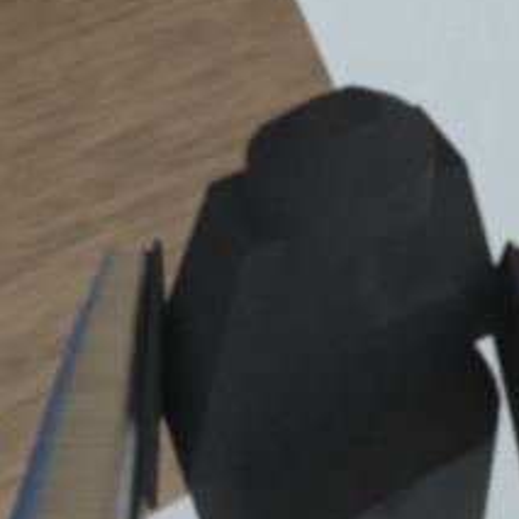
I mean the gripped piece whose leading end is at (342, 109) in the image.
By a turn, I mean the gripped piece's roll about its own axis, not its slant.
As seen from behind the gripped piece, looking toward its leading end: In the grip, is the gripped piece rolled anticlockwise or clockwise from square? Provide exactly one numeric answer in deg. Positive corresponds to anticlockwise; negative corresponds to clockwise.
-23
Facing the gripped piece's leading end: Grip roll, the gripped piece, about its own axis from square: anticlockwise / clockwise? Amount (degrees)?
Anticlockwise, 23 degrees
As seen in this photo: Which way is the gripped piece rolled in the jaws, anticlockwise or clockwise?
Anticlockwise
